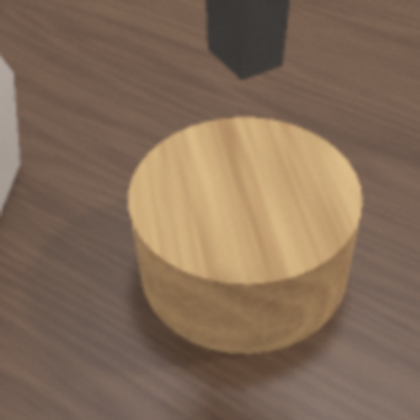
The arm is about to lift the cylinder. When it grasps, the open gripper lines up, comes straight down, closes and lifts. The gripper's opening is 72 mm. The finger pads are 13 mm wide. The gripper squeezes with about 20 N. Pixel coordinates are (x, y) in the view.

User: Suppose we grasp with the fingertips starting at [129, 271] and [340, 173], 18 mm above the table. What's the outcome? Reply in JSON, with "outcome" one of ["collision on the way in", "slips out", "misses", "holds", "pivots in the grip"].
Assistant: {"outcome": "holds"}
